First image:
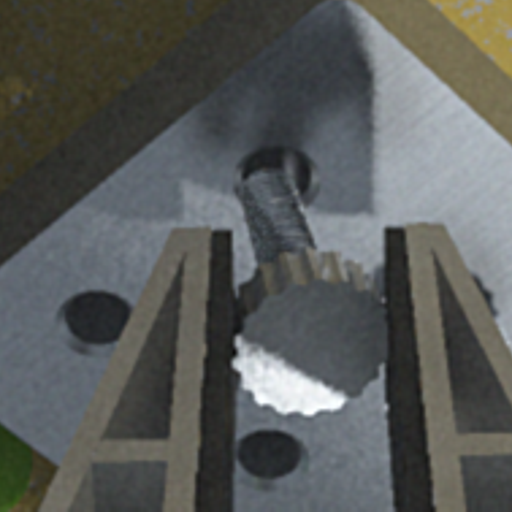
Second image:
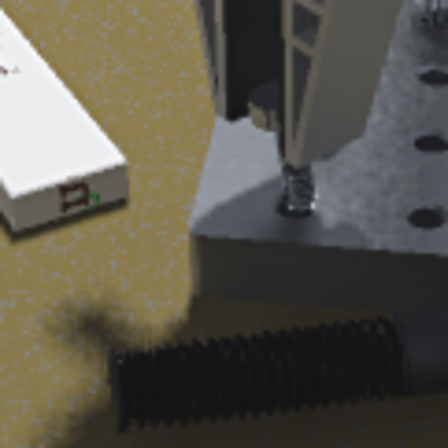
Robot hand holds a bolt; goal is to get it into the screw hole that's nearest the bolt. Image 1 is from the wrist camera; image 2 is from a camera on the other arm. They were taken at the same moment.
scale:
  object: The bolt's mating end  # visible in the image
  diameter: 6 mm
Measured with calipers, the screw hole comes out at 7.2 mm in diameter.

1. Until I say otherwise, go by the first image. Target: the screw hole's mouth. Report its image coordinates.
(276, 181)
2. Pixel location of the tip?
(267, 192)
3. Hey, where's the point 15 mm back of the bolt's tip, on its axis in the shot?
(293, 280)
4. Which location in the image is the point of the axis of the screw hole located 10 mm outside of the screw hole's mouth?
(276, 243)
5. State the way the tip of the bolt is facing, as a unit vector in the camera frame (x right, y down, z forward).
[-0.18, -0.34, 0.92]
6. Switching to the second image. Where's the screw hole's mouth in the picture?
(295, 205)
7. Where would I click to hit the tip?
(301, 203)
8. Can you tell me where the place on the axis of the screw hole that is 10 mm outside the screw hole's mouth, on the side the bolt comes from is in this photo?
(296, 164)
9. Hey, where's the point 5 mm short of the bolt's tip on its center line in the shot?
(298, 181)
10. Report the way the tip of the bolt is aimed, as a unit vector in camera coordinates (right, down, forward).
[0.12, 0.87, 0.48]
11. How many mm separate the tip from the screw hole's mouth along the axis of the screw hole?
0.6 mm
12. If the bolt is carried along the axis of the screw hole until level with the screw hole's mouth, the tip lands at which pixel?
(301, 205)
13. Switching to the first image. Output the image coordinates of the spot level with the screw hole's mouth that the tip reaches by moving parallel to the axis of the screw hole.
(267, 188)
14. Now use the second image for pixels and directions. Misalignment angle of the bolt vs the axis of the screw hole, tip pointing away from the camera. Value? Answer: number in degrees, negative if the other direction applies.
-5.4
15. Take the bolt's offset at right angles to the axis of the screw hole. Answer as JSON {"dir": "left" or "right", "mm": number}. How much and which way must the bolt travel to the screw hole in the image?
{"dir": "left", "mm": 1.2}
